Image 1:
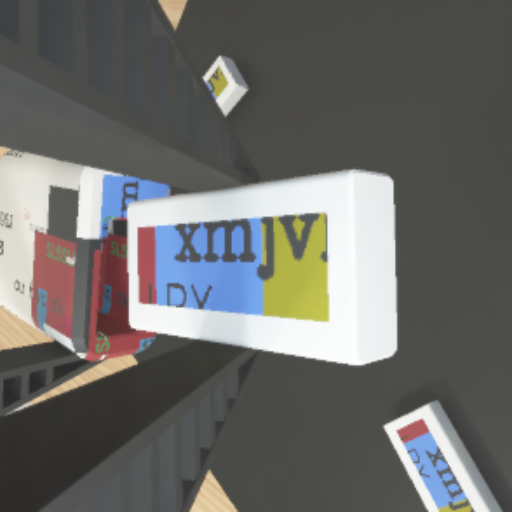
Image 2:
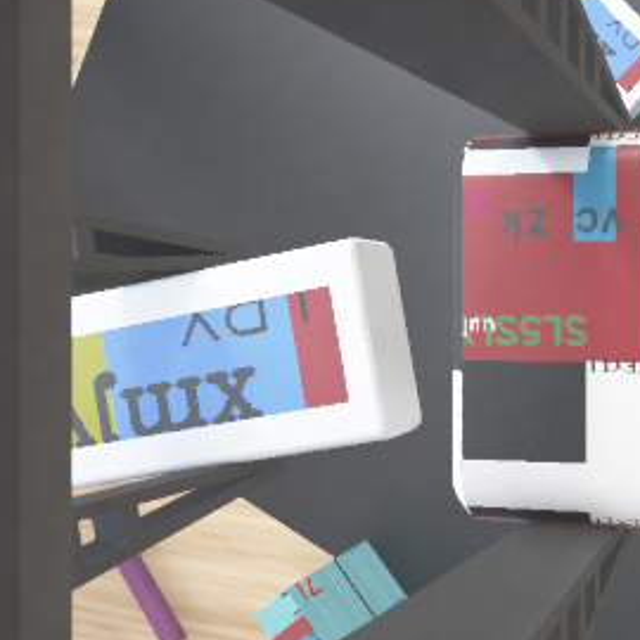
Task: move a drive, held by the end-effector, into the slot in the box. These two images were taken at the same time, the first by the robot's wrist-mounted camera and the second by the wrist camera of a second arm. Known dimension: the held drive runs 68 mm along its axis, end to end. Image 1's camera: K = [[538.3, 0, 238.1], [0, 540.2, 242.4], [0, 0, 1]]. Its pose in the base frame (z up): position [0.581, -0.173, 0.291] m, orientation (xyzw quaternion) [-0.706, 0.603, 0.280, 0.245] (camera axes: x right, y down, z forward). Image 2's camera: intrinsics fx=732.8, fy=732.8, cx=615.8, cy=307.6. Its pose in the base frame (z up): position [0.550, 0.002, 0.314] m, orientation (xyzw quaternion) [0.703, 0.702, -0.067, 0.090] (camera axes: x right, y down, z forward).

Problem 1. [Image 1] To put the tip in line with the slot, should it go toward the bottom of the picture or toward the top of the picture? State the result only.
Down
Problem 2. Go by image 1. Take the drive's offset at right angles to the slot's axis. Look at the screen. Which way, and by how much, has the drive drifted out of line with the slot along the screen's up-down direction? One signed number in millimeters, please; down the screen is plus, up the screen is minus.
-5.8 mm
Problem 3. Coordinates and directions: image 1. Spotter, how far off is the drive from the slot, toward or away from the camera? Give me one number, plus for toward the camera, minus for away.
+4.1 mm
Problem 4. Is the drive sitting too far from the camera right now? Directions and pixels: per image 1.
No
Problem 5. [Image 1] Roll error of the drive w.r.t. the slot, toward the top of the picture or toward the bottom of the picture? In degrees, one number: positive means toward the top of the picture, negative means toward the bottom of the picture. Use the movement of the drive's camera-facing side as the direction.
1
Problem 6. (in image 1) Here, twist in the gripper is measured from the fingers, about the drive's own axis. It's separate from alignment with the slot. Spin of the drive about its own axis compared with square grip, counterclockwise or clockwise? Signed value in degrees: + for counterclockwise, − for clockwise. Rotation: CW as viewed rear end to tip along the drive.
0
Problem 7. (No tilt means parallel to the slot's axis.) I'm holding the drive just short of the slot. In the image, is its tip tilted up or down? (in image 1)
Down
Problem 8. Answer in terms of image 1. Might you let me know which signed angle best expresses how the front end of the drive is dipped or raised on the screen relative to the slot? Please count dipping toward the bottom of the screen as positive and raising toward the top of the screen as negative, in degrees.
+10°
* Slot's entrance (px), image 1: (124, 278)
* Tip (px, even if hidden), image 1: (149, 264)
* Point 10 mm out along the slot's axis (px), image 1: (143, 285)
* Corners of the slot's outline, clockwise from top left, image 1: (104, 219), (150, 220), (142, 331), (97, 338)
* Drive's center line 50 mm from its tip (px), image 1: (296, 265)
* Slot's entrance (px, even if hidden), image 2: (479, 293)
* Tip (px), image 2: (389, 335)
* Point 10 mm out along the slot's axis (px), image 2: (422, 294)
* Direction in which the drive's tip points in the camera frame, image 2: [0.97, -0.18, -0.18]
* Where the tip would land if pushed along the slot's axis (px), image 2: (475, 336)
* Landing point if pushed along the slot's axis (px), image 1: (119, 254)
